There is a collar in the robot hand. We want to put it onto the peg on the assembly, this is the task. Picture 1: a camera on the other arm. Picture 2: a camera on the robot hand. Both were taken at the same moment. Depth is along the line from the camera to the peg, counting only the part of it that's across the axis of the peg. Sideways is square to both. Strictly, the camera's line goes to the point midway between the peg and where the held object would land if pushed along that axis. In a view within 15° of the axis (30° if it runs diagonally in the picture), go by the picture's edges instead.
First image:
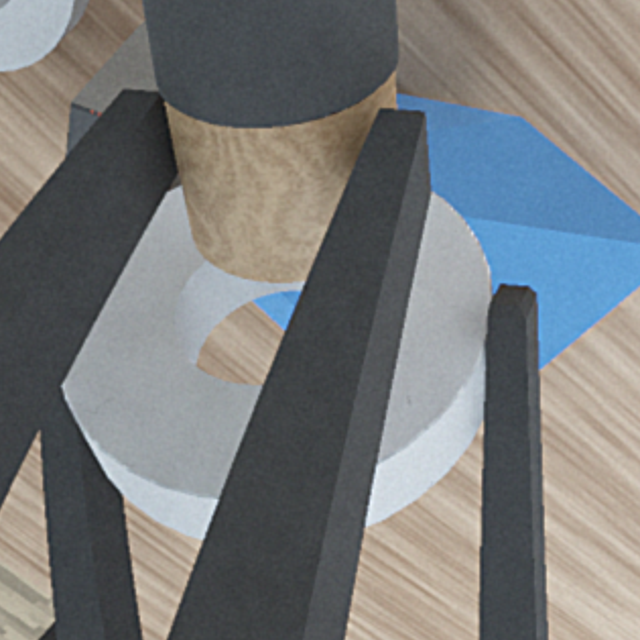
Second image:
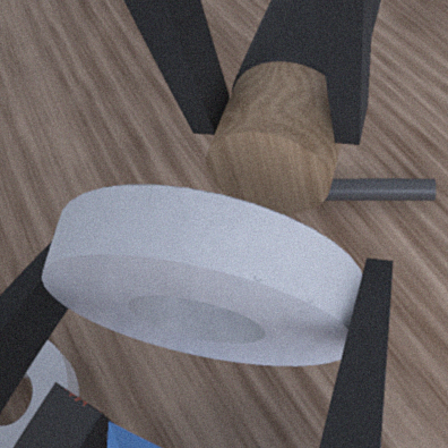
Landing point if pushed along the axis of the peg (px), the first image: (248, 188)
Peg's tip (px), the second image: (267, 176)
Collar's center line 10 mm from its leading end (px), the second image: (197, 315)
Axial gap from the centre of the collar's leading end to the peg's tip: 17.6 mm
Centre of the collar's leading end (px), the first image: (269, 305)
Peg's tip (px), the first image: (296, 213)
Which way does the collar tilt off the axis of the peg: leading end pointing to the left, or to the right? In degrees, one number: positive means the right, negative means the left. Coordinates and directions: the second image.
-4
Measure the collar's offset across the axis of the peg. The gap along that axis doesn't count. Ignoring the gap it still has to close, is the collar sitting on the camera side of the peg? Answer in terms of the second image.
No
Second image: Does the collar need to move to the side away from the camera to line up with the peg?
No
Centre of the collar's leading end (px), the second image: (209, 262)
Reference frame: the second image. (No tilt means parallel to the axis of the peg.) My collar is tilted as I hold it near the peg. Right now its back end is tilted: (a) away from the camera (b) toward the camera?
a
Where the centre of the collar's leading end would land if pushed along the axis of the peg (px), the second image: (235, 185)
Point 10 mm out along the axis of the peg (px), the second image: (253, 219)
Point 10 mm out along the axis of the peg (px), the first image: (307, 283)
